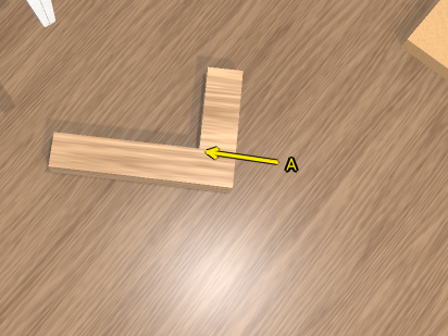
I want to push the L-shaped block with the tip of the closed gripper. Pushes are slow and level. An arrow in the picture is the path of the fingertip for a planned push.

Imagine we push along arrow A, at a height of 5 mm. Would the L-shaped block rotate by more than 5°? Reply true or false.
false
